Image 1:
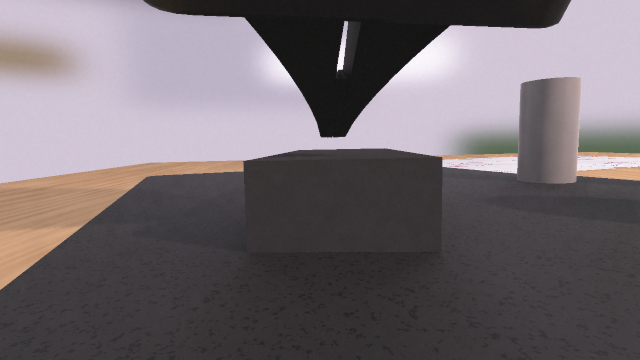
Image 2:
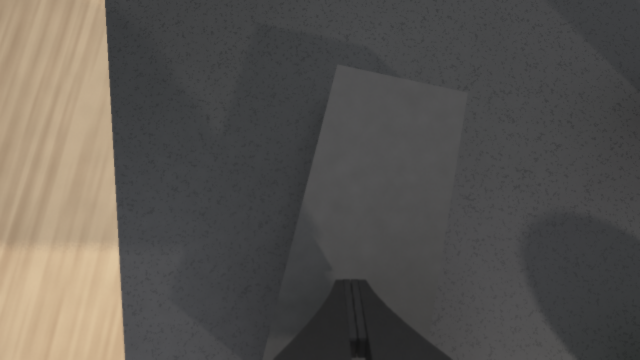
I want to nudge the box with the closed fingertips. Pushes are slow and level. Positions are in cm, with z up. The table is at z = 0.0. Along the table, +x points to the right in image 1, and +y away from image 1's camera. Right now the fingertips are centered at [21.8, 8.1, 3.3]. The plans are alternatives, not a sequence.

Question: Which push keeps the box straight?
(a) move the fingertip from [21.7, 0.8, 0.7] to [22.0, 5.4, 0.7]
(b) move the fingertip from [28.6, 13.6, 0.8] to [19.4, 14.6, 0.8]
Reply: (a)

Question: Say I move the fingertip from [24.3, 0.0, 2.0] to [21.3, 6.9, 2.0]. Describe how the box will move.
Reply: It slides, and turns clockwise by about 10° (seen from above).

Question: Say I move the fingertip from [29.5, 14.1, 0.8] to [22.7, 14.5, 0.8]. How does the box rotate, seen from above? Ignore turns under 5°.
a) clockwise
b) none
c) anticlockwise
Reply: c

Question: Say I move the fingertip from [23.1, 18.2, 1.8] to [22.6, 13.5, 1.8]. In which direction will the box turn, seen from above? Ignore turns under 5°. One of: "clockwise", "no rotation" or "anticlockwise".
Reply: no rotation

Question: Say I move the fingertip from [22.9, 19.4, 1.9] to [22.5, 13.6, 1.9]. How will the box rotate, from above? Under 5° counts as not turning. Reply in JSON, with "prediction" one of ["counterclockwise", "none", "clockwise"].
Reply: {"prediction": "none"}

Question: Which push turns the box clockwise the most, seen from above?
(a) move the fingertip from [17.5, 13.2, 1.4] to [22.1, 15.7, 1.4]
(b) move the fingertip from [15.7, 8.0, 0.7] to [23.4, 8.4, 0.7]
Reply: (a)

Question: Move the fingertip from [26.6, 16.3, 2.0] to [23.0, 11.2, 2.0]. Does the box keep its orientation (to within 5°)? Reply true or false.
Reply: false

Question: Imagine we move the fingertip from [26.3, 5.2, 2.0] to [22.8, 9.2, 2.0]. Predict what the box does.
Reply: It slides, and turns clockwise by about 15° (seen from above).

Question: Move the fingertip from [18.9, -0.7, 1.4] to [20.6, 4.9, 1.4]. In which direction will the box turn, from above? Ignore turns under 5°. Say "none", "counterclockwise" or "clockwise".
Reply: none
